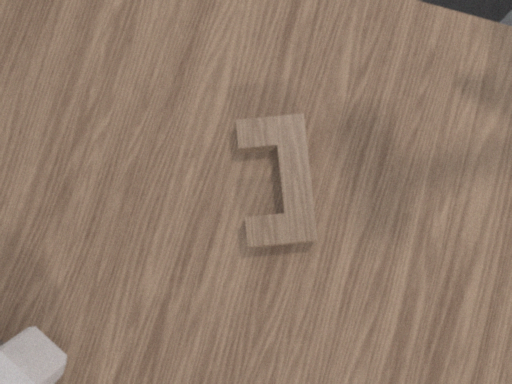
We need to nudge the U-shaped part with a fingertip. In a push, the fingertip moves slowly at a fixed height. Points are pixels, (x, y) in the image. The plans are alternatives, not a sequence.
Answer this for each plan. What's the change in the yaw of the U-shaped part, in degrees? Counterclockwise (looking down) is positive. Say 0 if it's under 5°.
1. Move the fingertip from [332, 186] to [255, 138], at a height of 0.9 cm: 32
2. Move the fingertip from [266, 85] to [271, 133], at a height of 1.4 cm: 0
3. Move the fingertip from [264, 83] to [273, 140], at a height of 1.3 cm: 0
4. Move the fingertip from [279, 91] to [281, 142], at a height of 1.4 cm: 0
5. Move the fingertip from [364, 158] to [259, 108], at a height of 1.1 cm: 24
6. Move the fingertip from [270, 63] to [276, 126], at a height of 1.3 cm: 0
